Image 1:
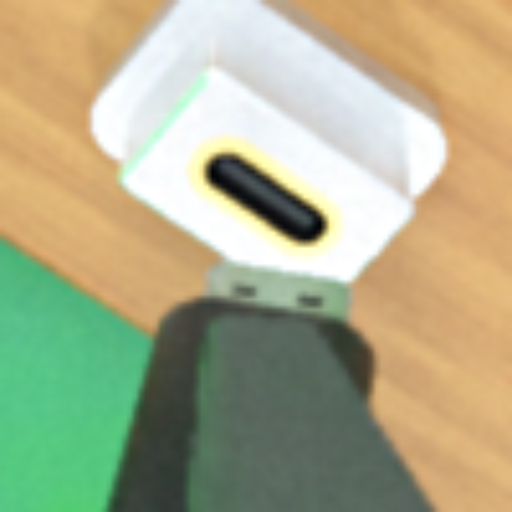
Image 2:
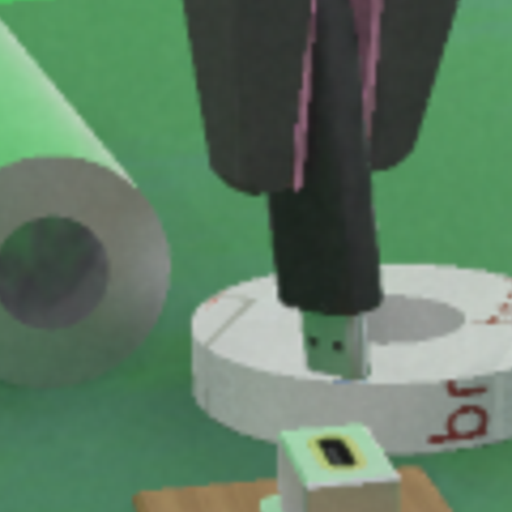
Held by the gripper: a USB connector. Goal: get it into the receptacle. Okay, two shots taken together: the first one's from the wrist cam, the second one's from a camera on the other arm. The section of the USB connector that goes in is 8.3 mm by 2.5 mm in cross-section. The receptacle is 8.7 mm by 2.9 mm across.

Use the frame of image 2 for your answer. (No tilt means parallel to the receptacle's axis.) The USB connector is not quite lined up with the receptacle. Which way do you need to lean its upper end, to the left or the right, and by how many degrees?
To the right, 5°

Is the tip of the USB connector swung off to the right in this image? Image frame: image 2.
Yes.

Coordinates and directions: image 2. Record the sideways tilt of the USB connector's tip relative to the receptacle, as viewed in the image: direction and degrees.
Right, 5°

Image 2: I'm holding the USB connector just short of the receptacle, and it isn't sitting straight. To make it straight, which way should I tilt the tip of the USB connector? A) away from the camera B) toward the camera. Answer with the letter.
A

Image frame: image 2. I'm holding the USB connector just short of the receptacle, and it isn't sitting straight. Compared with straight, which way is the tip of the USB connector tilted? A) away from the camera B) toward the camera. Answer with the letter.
B

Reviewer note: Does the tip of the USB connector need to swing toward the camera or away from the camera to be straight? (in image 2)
The tip needs to swing 3° away from the camera.

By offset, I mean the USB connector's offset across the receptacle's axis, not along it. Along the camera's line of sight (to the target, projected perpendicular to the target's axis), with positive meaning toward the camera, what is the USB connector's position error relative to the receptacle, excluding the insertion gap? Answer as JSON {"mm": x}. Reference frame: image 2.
{"mm": 1.2}

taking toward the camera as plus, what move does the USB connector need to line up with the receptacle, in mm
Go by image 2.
-1.2 mm
